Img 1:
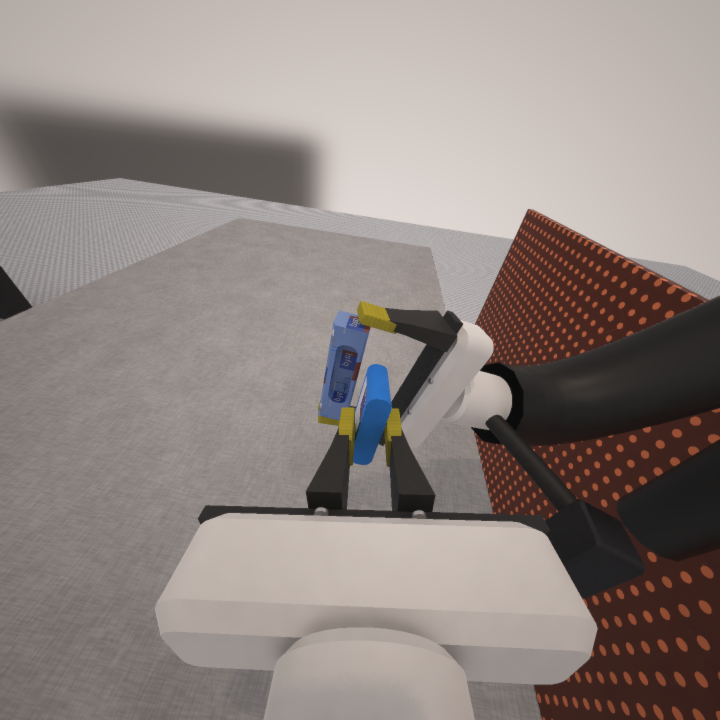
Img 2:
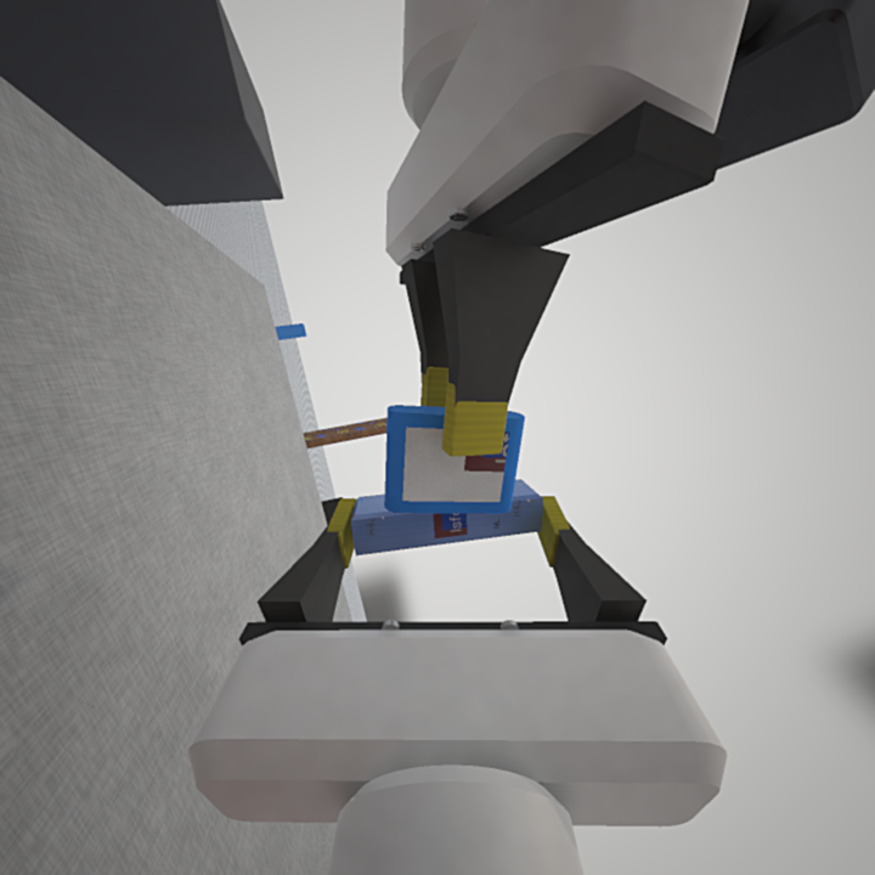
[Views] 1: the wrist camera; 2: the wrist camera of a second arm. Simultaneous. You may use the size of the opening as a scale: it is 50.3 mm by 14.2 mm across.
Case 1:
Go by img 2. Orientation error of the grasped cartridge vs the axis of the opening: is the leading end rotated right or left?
left

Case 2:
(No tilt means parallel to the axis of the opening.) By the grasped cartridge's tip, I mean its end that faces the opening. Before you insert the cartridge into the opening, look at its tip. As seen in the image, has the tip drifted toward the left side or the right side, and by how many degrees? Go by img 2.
The left side, 8 degrees

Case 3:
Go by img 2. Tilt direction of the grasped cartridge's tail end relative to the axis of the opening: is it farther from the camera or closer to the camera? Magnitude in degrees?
3° closer

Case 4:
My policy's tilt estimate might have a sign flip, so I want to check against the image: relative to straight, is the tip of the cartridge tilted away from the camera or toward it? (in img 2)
The tip is tilted away from the camera.

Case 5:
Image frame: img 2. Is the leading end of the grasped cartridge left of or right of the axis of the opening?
left

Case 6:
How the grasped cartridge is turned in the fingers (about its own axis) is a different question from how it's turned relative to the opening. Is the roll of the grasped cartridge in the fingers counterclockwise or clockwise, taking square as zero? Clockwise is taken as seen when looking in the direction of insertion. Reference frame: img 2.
clockwise

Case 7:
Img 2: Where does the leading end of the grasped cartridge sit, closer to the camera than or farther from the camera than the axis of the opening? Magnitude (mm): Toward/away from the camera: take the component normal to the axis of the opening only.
22 mm closer

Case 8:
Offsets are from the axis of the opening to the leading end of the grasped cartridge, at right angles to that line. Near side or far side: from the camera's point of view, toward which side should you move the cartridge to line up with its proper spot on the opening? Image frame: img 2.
Far side

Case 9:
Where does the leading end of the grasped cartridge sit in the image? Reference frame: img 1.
(369, 395)

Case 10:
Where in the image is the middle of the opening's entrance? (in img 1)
(341, 376)

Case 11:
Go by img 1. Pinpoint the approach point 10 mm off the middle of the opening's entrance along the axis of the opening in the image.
(338, 385)

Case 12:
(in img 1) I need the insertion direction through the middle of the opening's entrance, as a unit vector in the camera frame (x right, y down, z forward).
[0.13, -0.55, 0.82]

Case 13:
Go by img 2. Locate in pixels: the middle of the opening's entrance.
(452, 495)

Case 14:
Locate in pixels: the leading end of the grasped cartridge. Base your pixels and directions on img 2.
(448, 504)

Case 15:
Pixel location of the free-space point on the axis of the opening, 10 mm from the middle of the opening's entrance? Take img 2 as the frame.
(451, 474)

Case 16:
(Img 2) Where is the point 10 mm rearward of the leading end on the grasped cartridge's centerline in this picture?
(450, 481)

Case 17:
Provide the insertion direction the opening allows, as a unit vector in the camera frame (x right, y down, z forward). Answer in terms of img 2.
[0.06, 0.97, 0.23]

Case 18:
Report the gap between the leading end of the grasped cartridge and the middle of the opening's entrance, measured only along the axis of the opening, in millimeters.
6

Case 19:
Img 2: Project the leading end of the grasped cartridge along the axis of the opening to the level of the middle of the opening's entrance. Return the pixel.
(449, 518)

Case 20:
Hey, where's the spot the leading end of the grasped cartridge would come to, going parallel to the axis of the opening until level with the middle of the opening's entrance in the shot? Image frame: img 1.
(370, 389)

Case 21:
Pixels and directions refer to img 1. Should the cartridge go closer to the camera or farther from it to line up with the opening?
Closer

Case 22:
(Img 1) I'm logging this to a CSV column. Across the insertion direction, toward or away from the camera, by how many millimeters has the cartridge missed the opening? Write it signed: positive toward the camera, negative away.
-6
